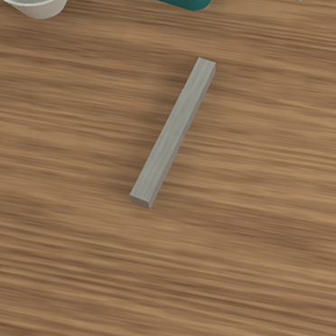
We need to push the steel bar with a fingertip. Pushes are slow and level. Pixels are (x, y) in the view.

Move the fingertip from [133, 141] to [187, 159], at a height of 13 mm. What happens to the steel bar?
It slides, and turns counterclockwise by about 30° (seen from above).
